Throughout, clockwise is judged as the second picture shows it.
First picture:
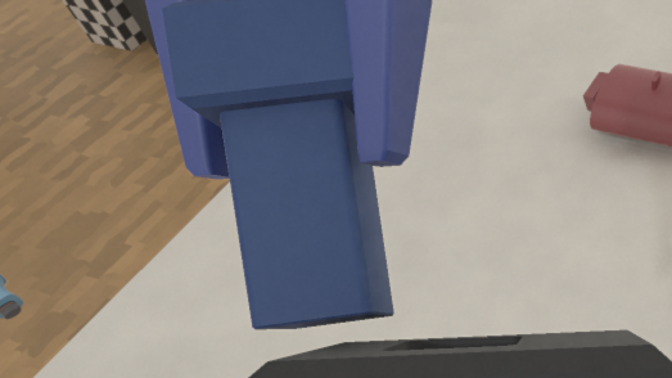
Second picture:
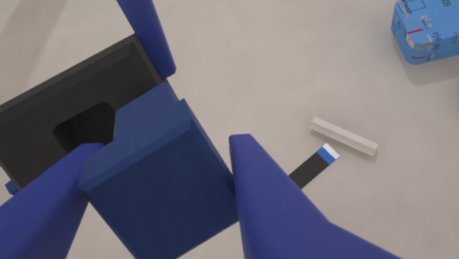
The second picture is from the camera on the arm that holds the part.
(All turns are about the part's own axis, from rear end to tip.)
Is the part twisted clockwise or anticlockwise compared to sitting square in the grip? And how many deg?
Anticlockwise, 26°
